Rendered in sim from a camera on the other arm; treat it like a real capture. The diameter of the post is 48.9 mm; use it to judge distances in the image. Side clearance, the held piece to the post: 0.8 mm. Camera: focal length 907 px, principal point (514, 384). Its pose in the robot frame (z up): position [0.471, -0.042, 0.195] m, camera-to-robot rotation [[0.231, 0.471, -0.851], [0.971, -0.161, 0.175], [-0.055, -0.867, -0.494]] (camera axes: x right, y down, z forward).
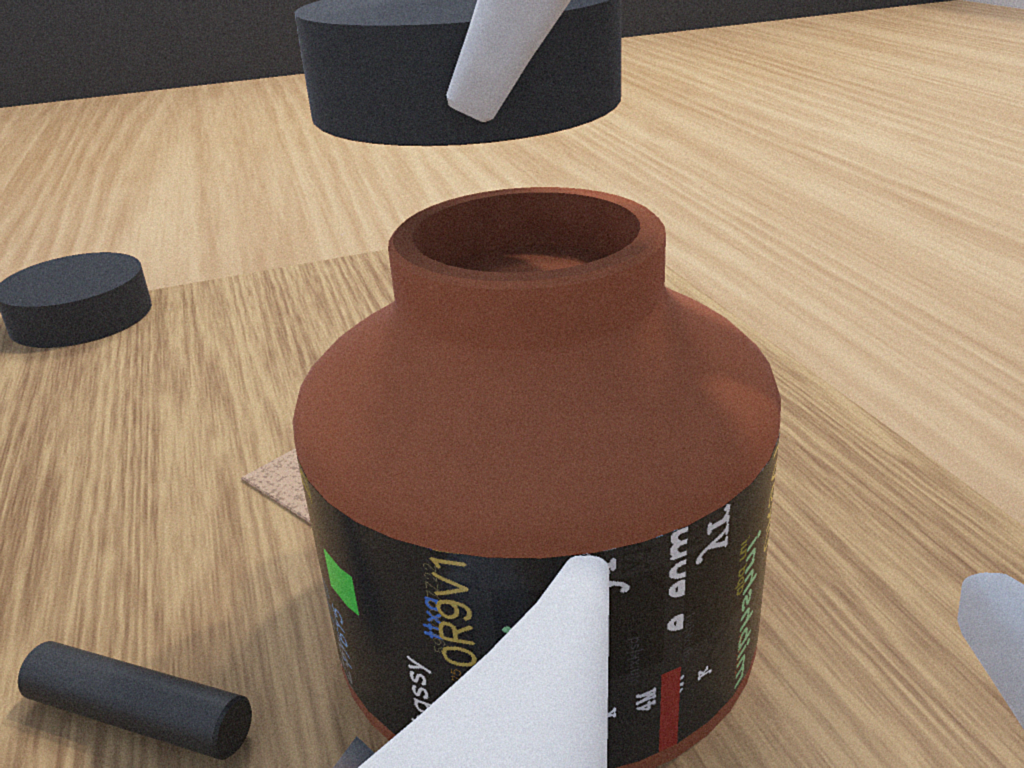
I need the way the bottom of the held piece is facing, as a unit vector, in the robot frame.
[0.00, 0.00, -1.00]
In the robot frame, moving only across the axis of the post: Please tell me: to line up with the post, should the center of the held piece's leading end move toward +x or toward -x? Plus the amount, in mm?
+x, 10.3 mm
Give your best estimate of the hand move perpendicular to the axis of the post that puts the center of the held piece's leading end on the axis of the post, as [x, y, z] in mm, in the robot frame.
[10.3, 7.0, 0.0]
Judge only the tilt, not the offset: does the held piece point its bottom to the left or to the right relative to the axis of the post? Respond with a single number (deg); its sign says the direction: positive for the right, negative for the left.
0
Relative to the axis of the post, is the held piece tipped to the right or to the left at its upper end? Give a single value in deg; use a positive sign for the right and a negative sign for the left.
0
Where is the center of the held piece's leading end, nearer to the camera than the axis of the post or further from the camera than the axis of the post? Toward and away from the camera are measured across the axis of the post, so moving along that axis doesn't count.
Further
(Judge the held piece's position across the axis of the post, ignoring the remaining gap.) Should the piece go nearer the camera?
Yes
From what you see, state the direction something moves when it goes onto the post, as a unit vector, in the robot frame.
[0.00, 0.00, -1.00]
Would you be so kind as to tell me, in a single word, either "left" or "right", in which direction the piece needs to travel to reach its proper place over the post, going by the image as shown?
right
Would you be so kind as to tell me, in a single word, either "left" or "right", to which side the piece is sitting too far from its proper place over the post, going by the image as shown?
left
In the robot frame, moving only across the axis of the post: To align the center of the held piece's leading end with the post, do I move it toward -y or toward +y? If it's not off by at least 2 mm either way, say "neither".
+y
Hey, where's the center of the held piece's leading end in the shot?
(467, 104)
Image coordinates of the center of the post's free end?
(525, 228)
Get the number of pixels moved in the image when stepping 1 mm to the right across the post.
5.7
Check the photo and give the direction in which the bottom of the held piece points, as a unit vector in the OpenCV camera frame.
[0.06, 0.87, 0.49]
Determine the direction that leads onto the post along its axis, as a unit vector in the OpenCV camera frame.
[0.06, 0.87, 0.49]
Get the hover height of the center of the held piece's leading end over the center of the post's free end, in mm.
19.9 mm
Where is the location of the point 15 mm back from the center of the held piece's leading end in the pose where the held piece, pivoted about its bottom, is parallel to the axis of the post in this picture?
(459, 12)
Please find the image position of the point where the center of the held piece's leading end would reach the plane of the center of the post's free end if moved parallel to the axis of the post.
(475, 215)
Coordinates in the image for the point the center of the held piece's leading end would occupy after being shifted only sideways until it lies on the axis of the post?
(519, 113)
